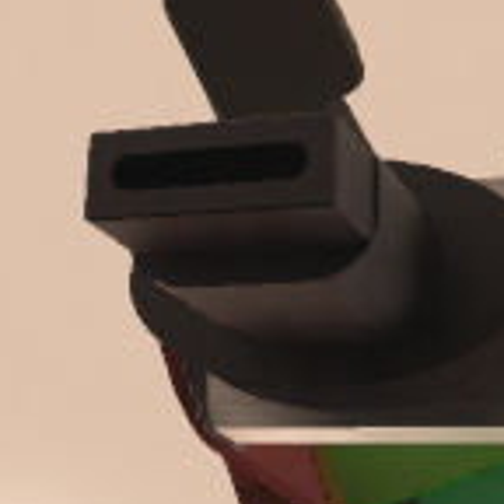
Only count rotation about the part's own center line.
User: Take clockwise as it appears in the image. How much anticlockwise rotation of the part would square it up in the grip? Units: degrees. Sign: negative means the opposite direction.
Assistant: 20.7
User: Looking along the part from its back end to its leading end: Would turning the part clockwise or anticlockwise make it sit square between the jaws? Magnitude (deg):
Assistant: 20.7° clockwise
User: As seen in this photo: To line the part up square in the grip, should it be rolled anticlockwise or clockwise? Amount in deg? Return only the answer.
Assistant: 20.7° anticlockwise
